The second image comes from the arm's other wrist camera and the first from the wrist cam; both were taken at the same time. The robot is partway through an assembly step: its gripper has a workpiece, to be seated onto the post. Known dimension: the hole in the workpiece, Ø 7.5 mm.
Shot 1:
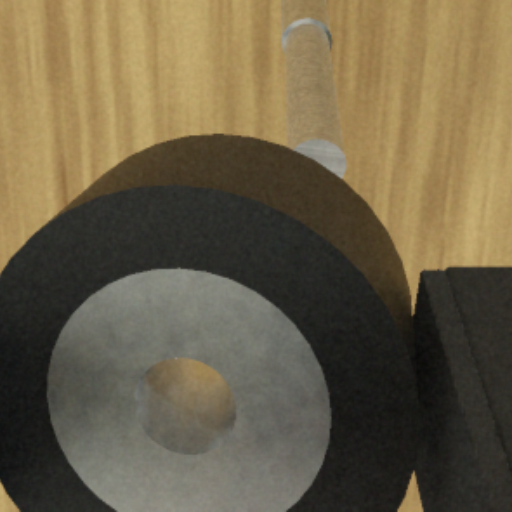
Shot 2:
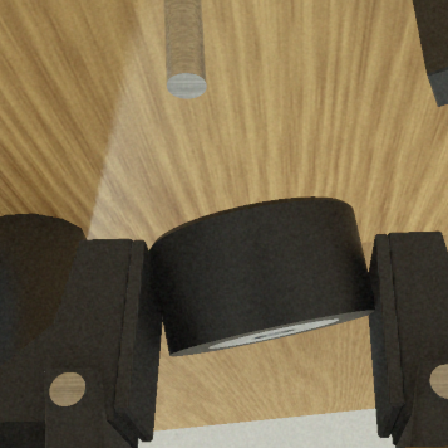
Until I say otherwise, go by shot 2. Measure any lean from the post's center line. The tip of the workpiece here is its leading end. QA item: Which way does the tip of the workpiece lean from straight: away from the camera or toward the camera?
The tip leans 13° toward the camera.
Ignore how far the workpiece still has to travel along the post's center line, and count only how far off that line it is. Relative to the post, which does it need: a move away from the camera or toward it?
away
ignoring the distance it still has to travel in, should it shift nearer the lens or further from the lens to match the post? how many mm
further from the lens, 0.8 mm
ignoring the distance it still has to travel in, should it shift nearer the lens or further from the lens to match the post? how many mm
further from the lens, 0.8 mm
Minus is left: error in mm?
9.2 mm
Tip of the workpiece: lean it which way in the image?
Right
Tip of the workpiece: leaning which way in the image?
Left
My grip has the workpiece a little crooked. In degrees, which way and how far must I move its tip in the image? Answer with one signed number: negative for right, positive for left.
-8°
